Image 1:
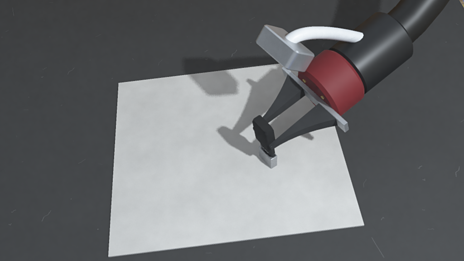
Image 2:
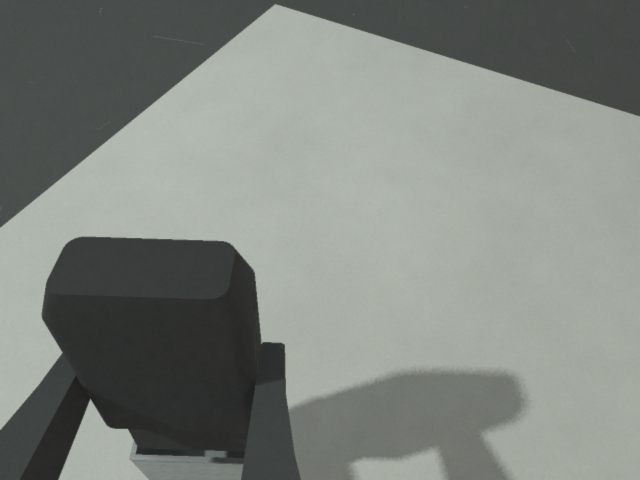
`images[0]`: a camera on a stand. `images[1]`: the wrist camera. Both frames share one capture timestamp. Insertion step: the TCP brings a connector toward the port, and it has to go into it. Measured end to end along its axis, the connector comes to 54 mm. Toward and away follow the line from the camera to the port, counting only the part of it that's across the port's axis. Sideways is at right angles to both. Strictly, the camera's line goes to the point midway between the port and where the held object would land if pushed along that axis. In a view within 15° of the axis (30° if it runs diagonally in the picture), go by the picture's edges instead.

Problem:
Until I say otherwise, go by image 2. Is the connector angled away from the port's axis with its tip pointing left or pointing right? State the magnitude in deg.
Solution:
left, 4°
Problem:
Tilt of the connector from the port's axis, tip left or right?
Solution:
left
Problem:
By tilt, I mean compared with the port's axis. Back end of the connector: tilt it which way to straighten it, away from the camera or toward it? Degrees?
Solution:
Toward the camera, 5°
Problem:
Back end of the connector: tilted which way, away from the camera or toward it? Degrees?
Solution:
Away from the camera, 5°
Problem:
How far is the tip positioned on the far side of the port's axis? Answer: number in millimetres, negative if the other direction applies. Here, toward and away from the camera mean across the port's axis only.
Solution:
-0.9
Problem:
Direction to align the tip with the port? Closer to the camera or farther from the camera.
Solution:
farther
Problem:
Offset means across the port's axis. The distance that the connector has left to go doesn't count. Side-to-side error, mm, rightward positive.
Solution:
1.2 mm
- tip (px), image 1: [267, 148]
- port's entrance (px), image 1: [267, 150]
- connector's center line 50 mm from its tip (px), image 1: [262, 125]
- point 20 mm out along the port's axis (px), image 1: [267, 141]
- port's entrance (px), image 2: [194, 438]
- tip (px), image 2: [198, 433]
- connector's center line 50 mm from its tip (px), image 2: [150, 285]
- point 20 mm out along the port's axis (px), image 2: [176, 404]
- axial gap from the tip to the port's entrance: 3.5 mm
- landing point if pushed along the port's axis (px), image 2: [200, 438]
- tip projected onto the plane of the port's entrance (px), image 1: [267, 150]
